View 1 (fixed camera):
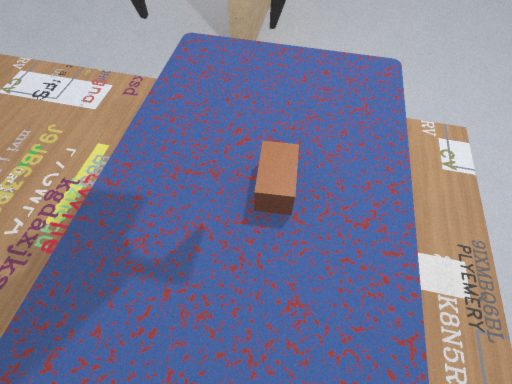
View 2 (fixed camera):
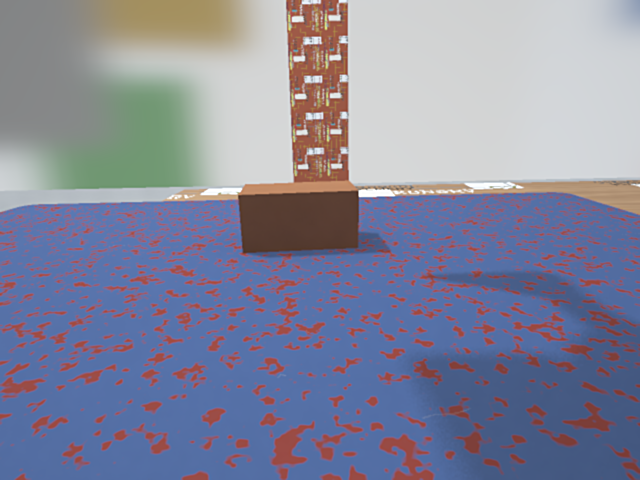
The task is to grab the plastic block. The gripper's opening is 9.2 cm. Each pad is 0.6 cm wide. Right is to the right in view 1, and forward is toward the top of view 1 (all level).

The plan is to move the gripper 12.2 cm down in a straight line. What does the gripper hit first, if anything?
Nothing
